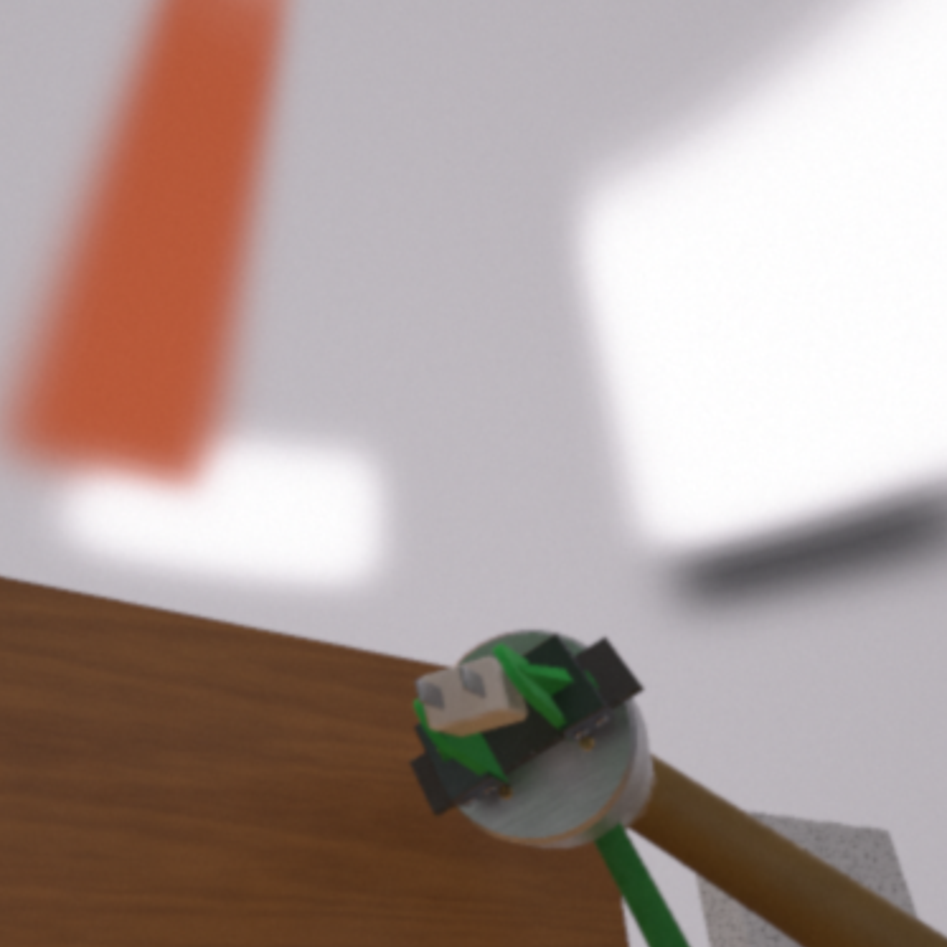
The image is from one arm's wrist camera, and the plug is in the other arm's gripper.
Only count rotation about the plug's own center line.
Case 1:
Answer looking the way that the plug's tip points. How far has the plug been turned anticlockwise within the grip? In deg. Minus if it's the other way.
+16.6
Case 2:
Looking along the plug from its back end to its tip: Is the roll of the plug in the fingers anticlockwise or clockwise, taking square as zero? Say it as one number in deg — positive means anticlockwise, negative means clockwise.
+16.6
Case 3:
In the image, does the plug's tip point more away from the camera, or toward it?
Toward
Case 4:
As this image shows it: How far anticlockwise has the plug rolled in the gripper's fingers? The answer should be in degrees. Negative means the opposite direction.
-16.6
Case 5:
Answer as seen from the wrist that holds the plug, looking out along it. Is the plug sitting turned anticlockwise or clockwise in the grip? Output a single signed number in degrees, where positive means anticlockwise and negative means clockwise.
+16.6
